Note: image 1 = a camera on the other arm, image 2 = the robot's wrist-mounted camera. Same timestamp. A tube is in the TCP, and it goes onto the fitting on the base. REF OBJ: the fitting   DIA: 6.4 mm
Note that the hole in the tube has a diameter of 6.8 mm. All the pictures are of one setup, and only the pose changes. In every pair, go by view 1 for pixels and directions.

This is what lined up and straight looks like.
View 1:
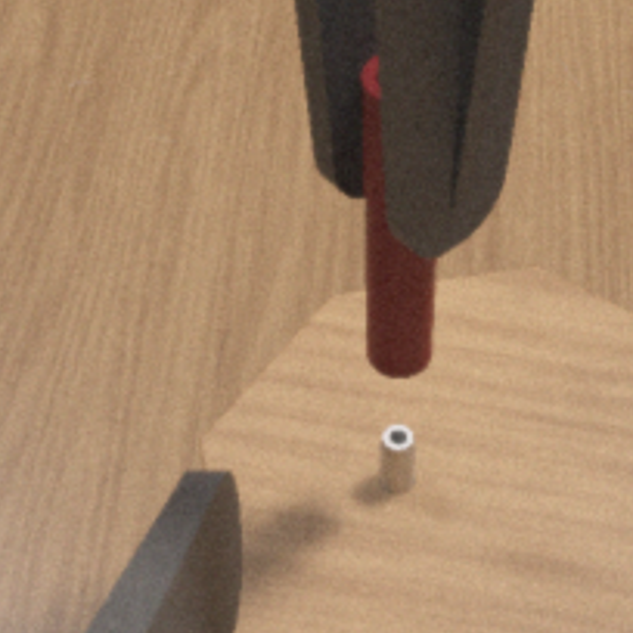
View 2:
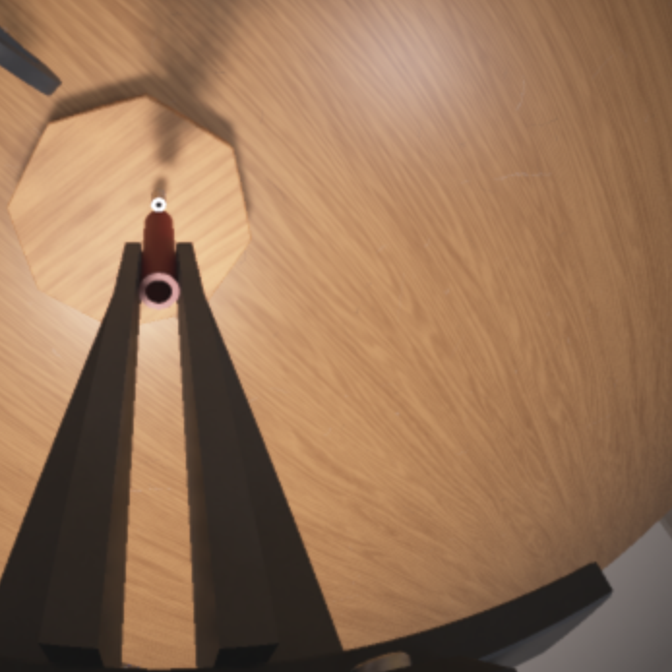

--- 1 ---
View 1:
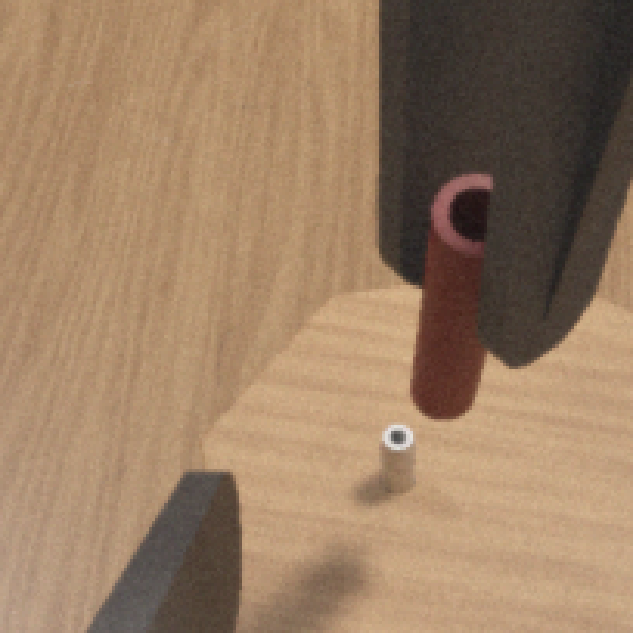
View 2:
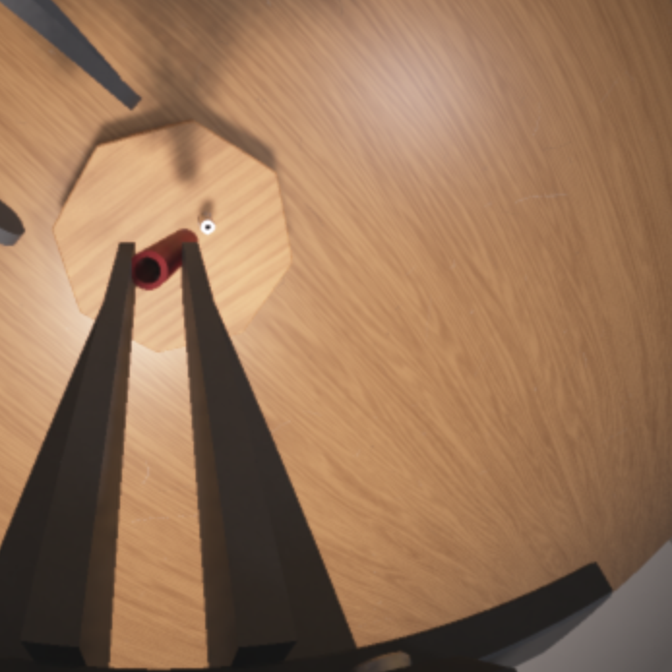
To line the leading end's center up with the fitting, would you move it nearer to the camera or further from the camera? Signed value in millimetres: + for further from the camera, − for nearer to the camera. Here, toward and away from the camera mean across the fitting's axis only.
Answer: 8.0
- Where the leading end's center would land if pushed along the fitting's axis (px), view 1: (437, 478)

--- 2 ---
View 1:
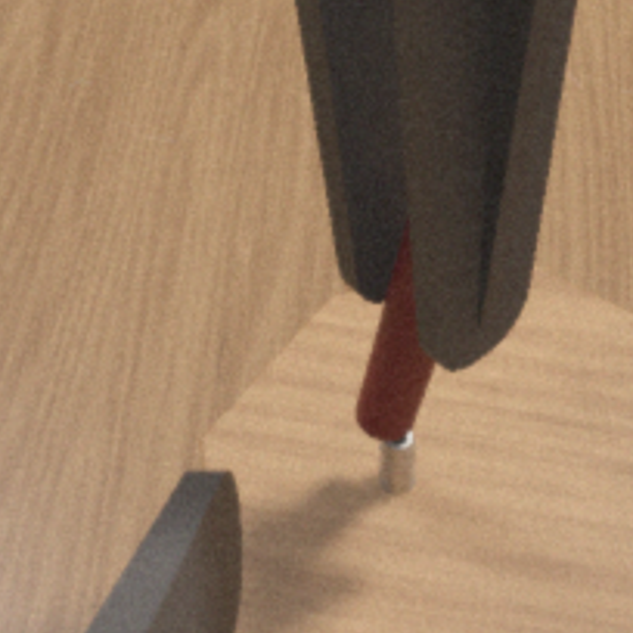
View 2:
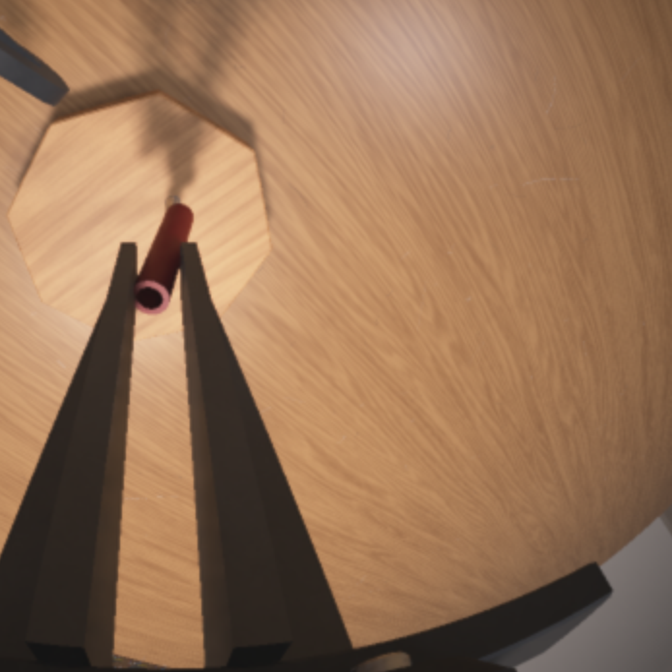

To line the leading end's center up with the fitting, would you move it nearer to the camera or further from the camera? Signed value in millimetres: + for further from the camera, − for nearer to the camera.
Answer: -0.4
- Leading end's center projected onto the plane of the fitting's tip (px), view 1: (384, 435)

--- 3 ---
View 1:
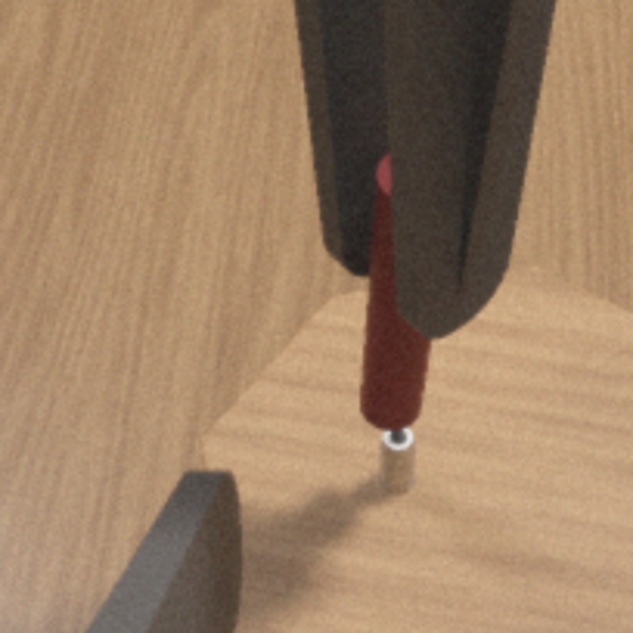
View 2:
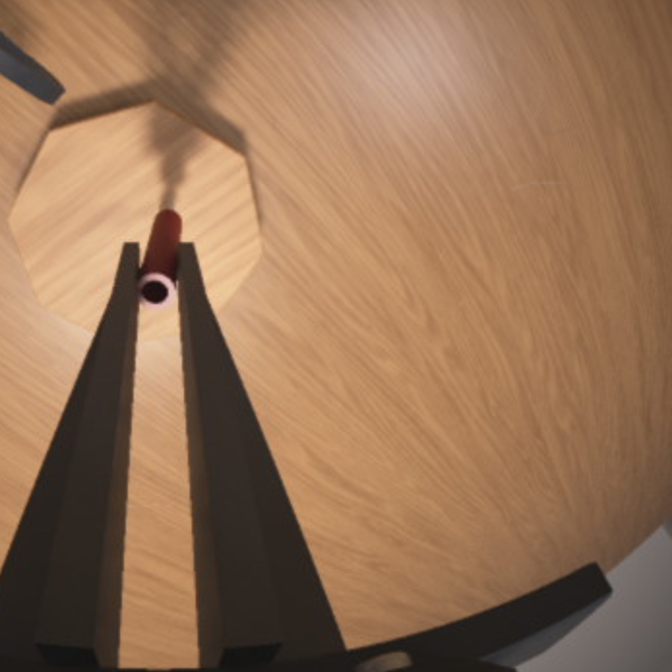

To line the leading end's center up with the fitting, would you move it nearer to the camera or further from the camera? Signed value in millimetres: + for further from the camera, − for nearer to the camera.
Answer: 1.1
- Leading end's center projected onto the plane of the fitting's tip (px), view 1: (390, 442)

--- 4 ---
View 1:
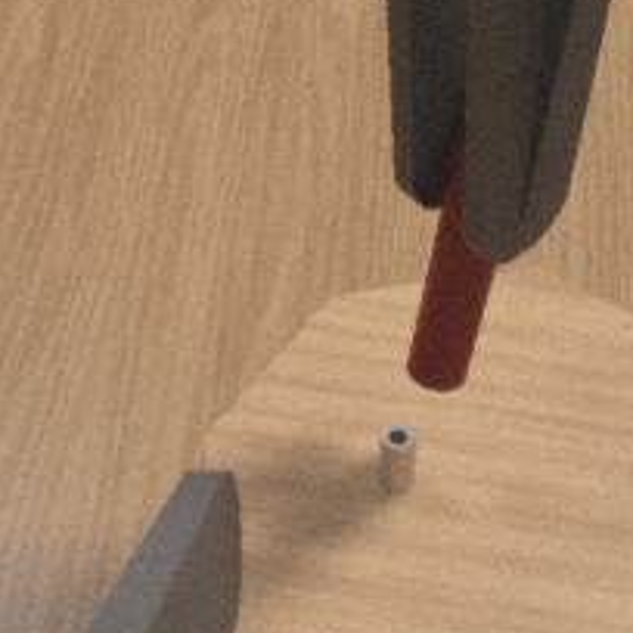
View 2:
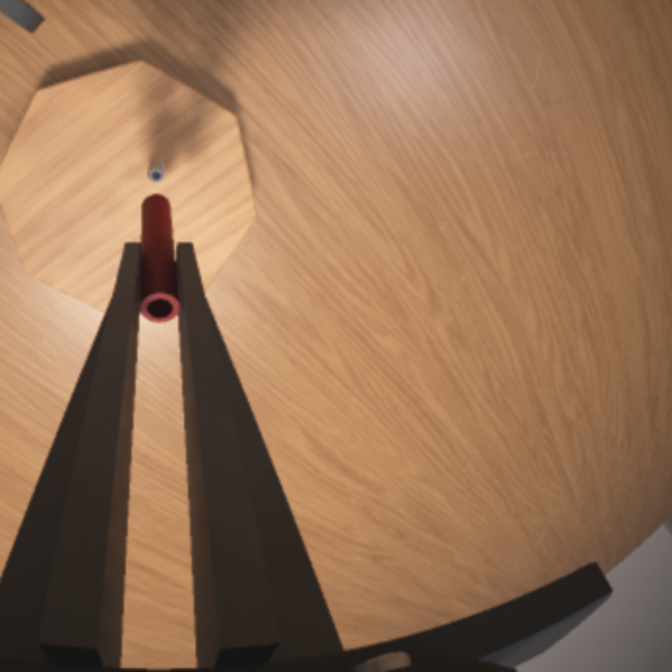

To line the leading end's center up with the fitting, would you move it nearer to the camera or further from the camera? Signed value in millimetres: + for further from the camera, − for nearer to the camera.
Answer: -5.8
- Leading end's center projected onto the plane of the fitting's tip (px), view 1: (434, 410)
